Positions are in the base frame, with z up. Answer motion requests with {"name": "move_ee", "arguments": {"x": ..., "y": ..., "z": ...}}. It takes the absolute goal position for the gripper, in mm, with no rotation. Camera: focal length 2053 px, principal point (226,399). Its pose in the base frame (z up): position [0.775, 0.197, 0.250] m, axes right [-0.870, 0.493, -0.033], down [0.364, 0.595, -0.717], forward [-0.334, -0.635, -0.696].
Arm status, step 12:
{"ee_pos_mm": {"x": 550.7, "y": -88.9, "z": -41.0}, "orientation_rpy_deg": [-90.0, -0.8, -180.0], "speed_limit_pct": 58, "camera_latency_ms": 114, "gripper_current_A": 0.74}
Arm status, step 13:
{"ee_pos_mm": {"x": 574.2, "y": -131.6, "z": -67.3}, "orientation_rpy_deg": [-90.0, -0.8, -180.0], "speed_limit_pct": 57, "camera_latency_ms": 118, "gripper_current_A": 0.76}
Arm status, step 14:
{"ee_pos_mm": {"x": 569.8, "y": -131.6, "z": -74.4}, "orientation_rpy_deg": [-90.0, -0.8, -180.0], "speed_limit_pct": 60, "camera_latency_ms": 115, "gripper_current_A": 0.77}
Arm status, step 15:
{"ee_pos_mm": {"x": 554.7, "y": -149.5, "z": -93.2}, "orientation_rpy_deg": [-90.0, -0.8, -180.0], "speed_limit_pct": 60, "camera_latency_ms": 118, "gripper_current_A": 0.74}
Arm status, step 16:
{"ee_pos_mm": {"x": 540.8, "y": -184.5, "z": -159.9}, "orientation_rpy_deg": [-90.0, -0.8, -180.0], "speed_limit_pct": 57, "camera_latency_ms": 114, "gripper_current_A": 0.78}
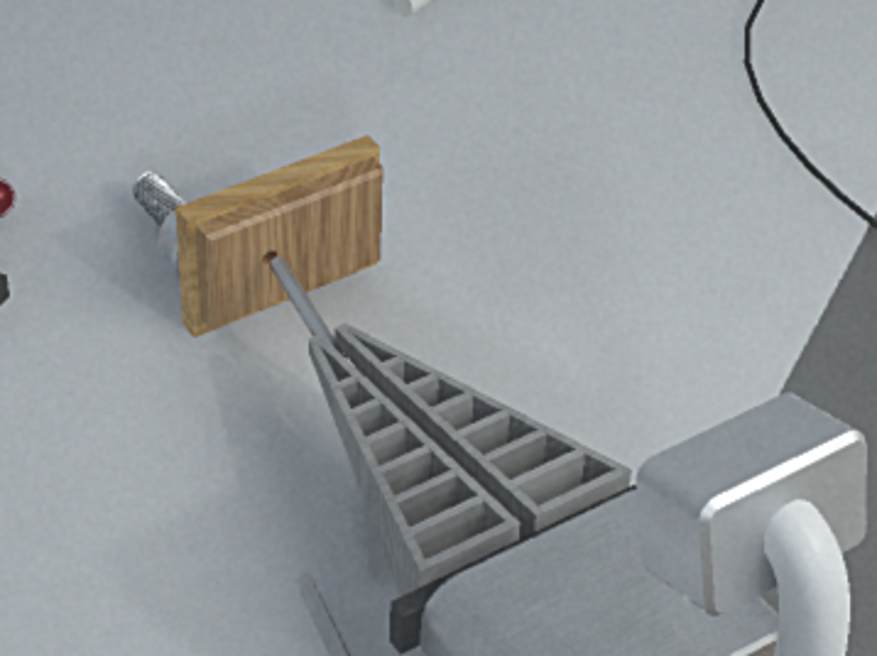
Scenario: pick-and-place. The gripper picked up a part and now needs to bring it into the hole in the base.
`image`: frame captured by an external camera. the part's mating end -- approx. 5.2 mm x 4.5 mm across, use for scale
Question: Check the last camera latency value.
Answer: 114 ms
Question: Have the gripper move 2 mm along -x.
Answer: {"name": "move_ee", "arguments": {"x": 538.8, "y": -184.5, "z": -159.9}}
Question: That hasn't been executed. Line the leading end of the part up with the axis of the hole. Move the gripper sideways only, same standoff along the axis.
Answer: {"name": "move_ee", "arguments": {"x": 538.9, "y": -184.5, "z": -164.4}}
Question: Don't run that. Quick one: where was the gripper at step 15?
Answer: {"x": 554.7, "y": -149.5, "z": -93.2}
